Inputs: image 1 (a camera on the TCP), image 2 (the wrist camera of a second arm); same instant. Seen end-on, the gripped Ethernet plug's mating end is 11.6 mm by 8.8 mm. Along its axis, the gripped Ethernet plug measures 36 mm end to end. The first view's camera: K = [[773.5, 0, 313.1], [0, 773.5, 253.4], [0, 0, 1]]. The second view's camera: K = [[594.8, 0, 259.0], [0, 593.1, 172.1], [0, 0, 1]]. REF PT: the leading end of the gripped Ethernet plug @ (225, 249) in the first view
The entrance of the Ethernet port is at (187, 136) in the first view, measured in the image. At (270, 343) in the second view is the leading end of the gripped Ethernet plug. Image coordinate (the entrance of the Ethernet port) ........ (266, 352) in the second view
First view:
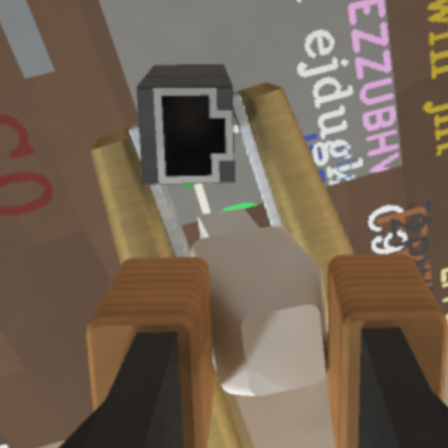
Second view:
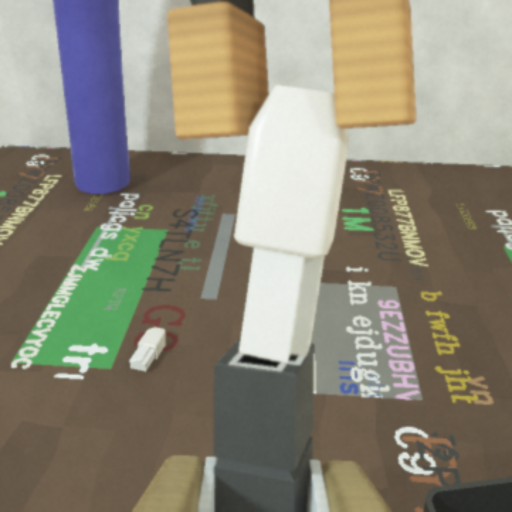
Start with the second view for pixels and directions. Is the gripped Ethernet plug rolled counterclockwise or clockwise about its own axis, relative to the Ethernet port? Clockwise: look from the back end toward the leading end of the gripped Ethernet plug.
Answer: counterclockwise
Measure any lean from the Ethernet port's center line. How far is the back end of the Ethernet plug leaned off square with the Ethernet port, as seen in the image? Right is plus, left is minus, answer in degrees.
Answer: 8°
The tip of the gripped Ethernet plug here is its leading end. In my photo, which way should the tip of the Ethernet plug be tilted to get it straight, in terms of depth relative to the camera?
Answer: Toward the camera
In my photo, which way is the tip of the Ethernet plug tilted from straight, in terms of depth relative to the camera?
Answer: Away from the camera
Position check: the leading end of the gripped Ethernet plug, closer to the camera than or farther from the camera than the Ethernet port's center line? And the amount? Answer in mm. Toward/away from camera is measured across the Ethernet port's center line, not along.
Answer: 16.0 mm closer
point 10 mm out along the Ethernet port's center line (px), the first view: (185, 148)
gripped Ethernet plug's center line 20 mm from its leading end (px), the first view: (252, 296)
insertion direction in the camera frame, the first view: [-0.14, -0.30, 0.94]
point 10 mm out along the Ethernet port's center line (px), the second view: (267, 295)
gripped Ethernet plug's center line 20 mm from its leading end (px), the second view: (290, 207)
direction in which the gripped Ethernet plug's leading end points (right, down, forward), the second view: [-0.14, 0.98, 0.11]
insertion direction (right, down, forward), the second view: [-0.01, 1.00, 0.08]
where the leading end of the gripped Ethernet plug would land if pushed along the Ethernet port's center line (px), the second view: (269, 393)
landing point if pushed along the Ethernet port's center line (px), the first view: (223, 234)
